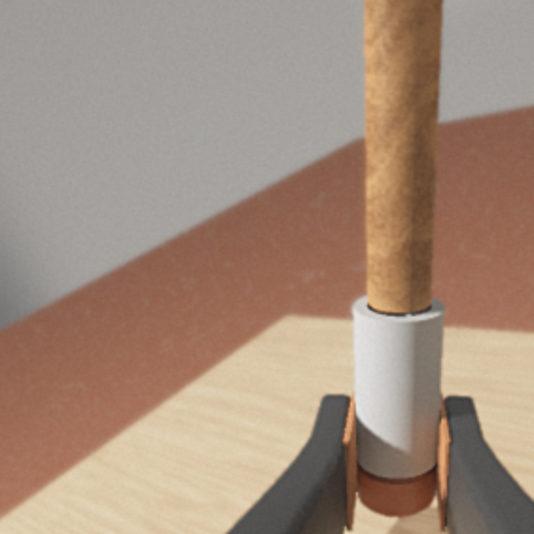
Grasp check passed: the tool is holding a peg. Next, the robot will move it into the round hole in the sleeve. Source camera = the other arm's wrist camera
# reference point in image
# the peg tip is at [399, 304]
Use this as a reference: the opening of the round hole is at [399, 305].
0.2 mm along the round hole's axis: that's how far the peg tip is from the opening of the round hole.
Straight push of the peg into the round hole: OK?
Yes. It's lined up and straight, so push it straight in.
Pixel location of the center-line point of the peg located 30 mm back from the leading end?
[402, 81]
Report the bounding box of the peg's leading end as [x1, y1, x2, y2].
[371, 295, 427, 314]
